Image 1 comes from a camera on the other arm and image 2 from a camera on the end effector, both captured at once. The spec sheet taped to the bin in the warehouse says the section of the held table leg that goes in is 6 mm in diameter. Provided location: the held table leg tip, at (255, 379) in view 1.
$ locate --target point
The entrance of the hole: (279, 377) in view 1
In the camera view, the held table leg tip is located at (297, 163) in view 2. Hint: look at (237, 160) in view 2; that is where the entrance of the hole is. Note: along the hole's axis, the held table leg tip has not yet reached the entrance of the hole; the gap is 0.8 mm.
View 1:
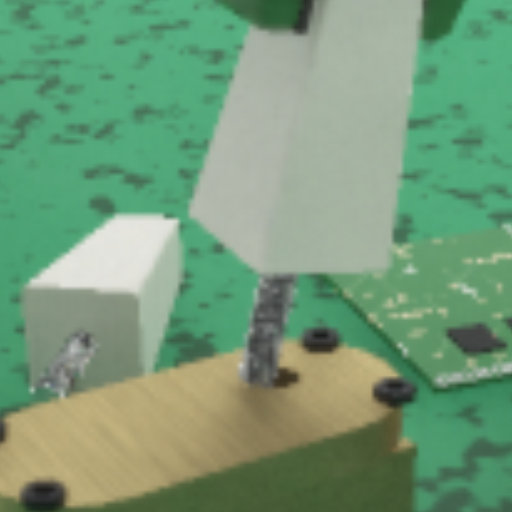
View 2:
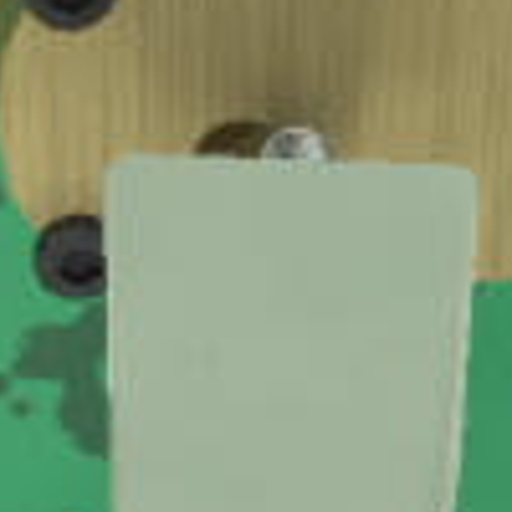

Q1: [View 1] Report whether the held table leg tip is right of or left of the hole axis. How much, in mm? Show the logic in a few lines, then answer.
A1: Tip at (255, 379), hole at (279, 377)
Gap along the axis ≈ 0.8 mm
Pushed straight in, it lands at (255, 384)
Its miss has a component of 23.9 px left
Scale that way ≈ 6.25 px/mm
Offset = 23.9 / 6.25 = 3.8 mm
So: Left, 3.8 mm
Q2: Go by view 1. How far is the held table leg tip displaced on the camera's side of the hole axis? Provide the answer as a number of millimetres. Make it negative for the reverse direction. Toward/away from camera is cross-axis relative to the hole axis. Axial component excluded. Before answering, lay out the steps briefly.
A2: View 1: tip at (255, 379), hole at (279, 377)
View 2: tip at (297, 163), hole at (237, 160)
Let g be the gap along the axis, d the offset away from view 1's camera, and s the offset to the right in view 1
s ≈ -3.8 mm
In view 1 it looks -0.2 mm out along the axis: 0.89 g + 0.46 d = -0.2
In view 2 it looks 4.1 mm across the axis (right is positive): -0.72 d - 0.69 s = 4.1
Solving: g = 0.8 mm, d = -2.1 mm
So: 2.1
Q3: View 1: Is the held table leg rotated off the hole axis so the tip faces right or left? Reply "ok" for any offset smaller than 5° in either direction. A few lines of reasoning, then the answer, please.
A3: Tip at (255, 379)
50 mm back along its center line: (326, 72)
If it were straight, that would be at (247, 68)
The difference has a component of 78.3 px right
At about 6.96 px/mm, that's 78.3 / 6.96 = 11.2 mm
Its back end leans asin(11.2 / 50) = 13° that way, so its tip points left
So: Left
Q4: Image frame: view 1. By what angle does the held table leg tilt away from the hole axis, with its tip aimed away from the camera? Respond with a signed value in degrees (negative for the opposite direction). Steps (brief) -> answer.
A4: If it were straight, the held table leg would be seen about 63° from end-on
It's seen about 65° from end-on
Its back end leans 65 - 63 = 2° farther from the camera, so its tip points closer to the camera
So: -2
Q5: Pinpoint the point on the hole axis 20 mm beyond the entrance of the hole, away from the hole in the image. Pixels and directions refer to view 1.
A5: (277, 262)
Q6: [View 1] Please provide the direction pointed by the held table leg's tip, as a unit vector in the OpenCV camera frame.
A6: [-0.19, 0.85, 0.50]
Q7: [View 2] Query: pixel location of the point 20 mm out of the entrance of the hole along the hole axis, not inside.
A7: (287, 313)
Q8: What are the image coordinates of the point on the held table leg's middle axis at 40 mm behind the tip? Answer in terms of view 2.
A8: (281, 455)
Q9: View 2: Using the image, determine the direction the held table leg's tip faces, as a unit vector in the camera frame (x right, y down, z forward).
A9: [0.02, -0.59, 0.81]
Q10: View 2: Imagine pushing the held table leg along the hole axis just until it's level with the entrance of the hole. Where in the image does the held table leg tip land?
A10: (295, 158)
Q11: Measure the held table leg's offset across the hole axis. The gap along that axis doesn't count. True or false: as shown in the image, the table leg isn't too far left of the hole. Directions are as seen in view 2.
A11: True
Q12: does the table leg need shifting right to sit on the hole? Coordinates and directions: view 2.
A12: no
